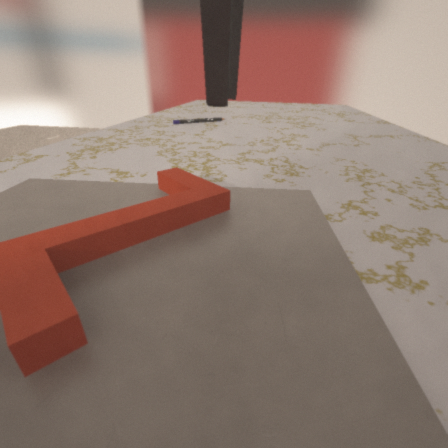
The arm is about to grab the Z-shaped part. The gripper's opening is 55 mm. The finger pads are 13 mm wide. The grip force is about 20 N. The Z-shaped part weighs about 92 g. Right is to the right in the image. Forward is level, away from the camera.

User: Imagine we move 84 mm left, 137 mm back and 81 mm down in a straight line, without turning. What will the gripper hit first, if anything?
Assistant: The Z-shaped part
